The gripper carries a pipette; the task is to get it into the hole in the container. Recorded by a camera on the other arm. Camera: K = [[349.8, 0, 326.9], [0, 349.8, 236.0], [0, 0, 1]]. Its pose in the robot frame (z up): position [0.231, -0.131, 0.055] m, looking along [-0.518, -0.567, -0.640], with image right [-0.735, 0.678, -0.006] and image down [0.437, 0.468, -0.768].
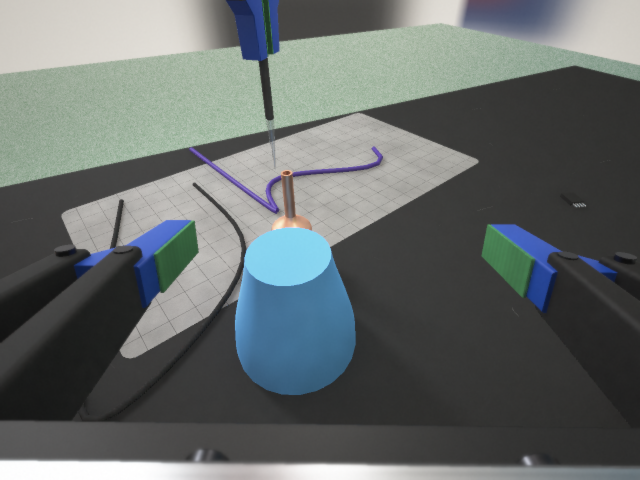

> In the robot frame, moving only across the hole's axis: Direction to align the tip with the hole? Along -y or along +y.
+y
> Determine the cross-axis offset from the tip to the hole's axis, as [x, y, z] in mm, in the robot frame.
[-4.5, 7.8, 0.0]
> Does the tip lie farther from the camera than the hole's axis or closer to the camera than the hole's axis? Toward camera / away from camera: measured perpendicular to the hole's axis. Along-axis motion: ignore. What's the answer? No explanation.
Farther
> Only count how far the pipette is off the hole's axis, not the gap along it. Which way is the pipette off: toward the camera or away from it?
Away from the camera, 4 mm.
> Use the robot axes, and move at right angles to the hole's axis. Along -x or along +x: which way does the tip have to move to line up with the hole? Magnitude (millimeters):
4 mm -x
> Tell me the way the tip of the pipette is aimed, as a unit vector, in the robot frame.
[0.00, 0.00, -1.00]
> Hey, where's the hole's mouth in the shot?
(286, 172)
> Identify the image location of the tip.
(275, 169)
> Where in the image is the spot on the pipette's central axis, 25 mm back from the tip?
(271, 137)
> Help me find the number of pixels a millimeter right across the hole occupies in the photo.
1.3
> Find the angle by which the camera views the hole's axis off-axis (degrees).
61
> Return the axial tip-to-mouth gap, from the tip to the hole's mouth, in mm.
2
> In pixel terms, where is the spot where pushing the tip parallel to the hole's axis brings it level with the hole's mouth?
(275, 171)
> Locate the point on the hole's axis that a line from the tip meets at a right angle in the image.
(286, 170)
